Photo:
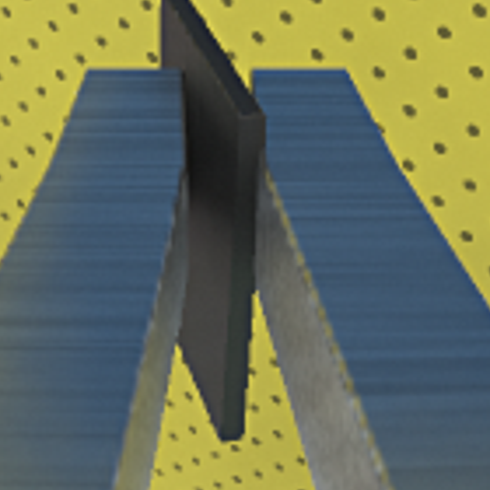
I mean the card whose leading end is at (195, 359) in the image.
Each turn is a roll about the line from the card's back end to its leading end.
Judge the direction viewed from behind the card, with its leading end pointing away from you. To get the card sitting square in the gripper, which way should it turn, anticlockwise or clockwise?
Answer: Clockwise

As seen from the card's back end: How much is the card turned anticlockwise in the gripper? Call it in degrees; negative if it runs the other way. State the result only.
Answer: 14

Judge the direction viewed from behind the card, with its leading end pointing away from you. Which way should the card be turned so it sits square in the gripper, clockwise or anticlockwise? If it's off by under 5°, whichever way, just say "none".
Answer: Clockwise

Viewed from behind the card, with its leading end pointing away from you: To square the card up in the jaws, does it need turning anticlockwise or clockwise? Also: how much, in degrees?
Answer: Clockwise, 14°
